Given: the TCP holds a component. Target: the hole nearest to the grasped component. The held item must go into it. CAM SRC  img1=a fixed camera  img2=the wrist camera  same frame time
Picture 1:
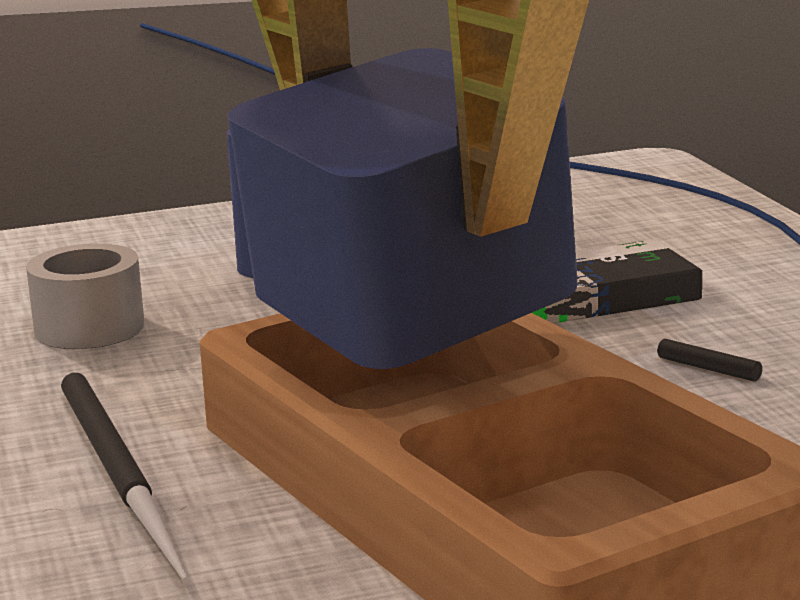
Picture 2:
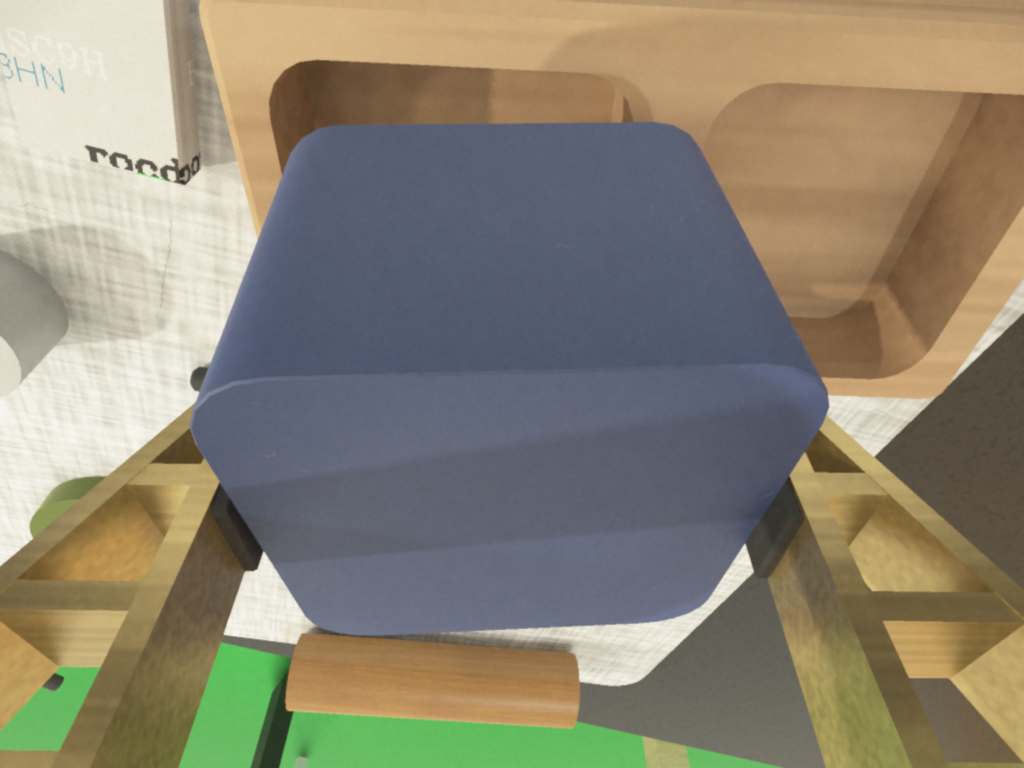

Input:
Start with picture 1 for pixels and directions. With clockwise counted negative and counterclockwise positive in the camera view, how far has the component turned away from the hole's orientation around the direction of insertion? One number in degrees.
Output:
+2°

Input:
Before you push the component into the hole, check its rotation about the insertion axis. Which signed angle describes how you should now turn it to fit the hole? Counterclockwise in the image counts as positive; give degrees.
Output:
-2°

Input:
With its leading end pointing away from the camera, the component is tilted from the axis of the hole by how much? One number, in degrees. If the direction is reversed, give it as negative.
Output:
6

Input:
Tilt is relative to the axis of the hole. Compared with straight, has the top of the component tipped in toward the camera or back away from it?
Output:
It has tipped 6 degrees in toward the camera.

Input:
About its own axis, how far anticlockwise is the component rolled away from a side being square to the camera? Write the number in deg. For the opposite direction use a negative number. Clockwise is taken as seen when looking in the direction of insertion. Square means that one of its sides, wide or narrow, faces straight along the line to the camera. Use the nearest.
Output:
31

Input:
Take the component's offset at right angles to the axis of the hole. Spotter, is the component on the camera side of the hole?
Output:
Yes
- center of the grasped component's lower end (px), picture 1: [413, 288]
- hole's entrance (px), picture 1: [400, 344]
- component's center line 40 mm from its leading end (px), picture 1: [394, 115]
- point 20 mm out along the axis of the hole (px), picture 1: [396, 259]
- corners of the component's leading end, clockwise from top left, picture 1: [241, 288], [445, 212], [593, 287], [376, 378]
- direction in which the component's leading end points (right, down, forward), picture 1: [0.10, 0.89, 0.45]
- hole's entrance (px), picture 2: [454, 241]
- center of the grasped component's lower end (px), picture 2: [498, 296]
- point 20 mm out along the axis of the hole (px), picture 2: [444, 305]
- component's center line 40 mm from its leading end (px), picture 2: [511, 525]
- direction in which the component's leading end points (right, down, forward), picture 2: [-0.05, -0.75, 0.66]
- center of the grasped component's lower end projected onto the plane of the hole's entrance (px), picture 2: [500, 246]
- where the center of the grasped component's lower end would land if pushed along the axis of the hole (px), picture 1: [416, 355]
